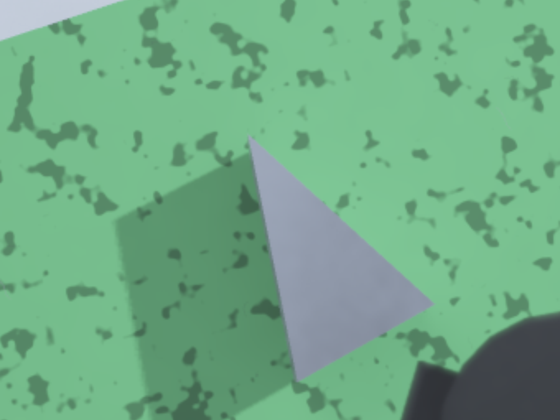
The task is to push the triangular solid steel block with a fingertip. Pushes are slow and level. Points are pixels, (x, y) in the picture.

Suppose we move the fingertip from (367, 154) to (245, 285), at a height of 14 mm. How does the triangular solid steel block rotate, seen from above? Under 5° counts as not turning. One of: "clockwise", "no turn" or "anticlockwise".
anticlockwise
